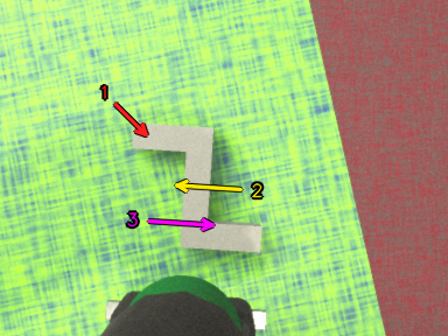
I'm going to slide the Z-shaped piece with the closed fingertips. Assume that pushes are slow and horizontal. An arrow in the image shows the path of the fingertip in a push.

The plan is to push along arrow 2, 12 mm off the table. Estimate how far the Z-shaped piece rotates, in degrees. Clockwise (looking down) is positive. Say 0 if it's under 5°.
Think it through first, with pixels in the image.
The push goes from (240, 189) to (177, 185).
In the image, it goes mostly left.
The center of mass is at (197, 186).
The push's line passes through the center of mass.
Pushing left, through the center of mass, slides it with almost no turn.
Answer: 0
